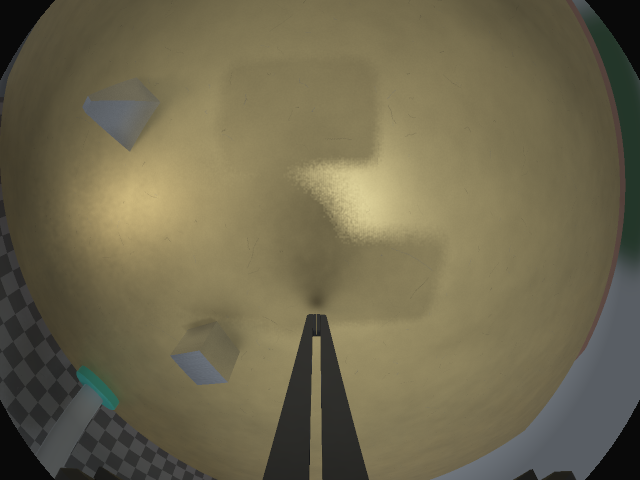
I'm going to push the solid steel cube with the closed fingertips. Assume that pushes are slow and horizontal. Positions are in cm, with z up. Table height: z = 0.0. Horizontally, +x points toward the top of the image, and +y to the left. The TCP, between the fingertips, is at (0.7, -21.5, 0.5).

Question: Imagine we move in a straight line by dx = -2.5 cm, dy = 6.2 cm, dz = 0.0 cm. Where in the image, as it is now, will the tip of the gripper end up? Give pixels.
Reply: (220, 342)

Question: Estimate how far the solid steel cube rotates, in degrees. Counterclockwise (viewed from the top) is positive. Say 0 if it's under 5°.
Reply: 0
